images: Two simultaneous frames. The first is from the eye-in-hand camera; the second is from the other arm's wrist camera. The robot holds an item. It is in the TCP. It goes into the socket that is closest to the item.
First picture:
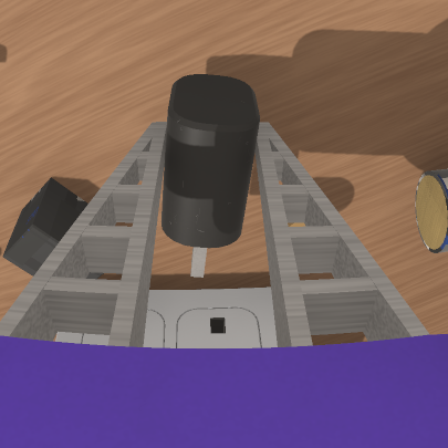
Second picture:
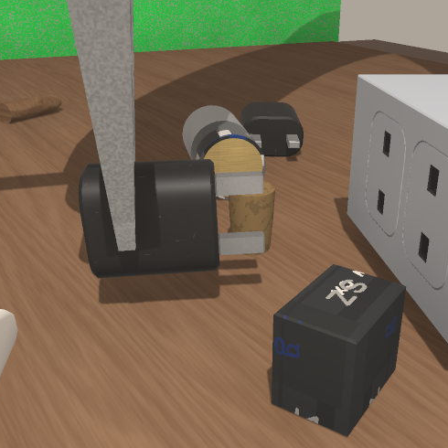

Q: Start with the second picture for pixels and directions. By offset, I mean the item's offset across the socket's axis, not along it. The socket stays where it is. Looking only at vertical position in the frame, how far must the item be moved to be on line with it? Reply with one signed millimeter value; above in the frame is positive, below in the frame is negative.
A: +11.4 mm
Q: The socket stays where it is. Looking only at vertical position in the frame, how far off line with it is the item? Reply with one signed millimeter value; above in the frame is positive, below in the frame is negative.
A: -11.4 mm
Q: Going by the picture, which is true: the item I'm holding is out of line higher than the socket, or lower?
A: lower
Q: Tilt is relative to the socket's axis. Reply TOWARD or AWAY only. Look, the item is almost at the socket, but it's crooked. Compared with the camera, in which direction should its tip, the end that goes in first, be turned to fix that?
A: AWAY
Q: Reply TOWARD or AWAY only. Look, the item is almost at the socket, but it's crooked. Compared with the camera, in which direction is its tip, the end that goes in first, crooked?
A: TOWARD
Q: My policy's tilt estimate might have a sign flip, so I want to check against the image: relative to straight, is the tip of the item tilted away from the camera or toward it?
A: The tip is tilted toward the camera.
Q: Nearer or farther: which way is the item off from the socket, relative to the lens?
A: Nearer
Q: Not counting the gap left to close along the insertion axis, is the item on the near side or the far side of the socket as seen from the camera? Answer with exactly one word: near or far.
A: near
